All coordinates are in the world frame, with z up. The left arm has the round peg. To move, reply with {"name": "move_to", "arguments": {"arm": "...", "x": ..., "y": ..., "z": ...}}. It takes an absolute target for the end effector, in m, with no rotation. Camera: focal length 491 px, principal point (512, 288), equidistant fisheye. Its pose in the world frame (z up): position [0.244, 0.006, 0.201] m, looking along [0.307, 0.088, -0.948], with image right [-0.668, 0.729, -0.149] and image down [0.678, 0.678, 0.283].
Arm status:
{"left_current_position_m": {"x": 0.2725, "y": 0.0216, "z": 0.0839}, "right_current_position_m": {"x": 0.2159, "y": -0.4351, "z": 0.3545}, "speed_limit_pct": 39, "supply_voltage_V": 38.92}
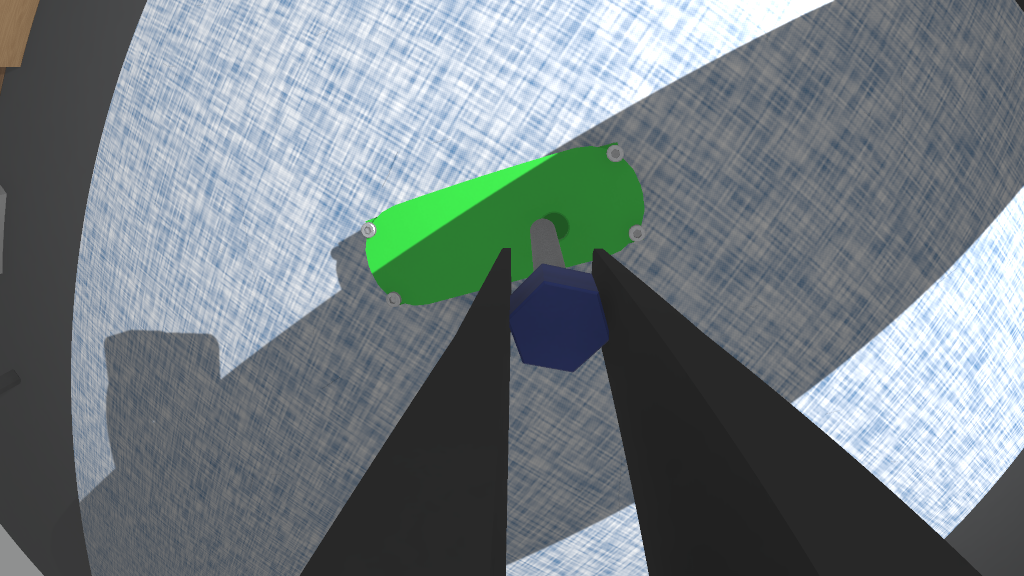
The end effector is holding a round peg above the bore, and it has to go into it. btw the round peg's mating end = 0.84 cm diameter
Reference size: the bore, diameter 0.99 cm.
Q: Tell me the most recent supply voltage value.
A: 38.92 V
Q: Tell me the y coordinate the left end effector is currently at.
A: 0.0216 m
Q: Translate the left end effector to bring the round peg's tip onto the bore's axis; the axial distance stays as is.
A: {"name": "move_to", "arguments": {"arm": "left", "x": 0.2703, "y": 0.0240, "z": 0.0839}}
